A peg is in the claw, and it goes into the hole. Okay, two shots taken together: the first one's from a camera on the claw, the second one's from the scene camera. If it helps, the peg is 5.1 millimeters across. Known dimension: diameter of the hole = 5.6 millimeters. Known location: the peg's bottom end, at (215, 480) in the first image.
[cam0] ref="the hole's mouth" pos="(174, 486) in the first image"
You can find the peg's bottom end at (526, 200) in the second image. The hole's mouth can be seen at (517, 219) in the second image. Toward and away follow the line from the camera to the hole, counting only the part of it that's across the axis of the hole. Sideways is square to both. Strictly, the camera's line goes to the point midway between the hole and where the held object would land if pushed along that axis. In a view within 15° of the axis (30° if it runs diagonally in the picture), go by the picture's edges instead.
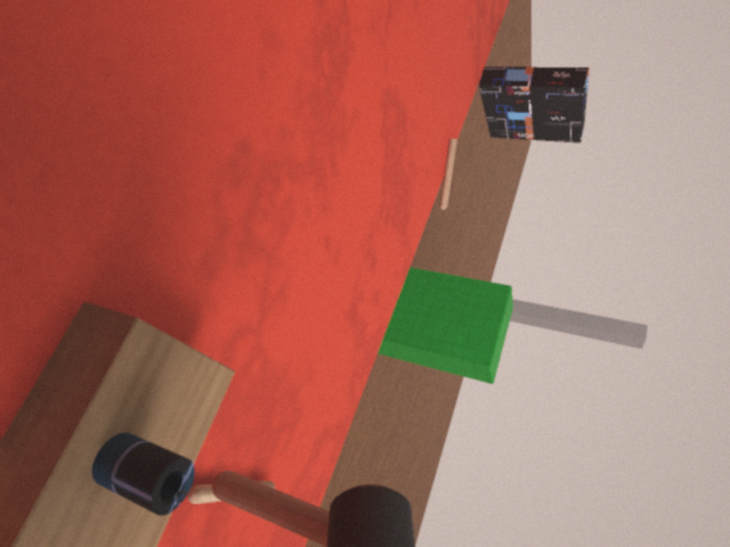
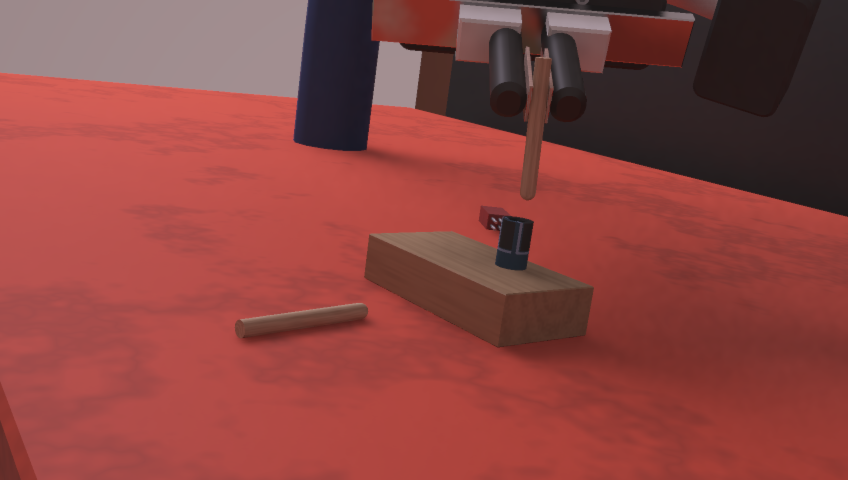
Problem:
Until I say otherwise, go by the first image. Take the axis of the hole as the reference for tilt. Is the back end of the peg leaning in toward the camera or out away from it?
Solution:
away

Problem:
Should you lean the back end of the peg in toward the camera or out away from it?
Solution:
toward

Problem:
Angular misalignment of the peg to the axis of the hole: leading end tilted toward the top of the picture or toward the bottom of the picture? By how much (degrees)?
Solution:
down, 1 degree

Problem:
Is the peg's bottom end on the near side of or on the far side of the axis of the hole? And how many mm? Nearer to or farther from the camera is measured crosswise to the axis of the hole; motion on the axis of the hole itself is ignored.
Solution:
far side, 0.3 mm
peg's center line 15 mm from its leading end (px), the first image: (284, 510)
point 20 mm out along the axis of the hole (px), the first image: (260, 527)
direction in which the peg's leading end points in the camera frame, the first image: [-0.92, -0.19, 0.35]
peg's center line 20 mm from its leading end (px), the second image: (534, 138)
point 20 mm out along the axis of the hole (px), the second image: (527, 159)
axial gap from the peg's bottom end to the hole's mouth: 7.4 mm
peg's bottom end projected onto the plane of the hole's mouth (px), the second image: (523, 222)
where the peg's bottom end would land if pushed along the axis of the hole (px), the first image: (185, 467)

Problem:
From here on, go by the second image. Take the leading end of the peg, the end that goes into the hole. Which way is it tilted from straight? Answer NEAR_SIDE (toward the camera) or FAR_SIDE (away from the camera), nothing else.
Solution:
FAR_SIDE

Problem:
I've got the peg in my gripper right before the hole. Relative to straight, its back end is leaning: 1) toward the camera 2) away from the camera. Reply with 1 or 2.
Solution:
1
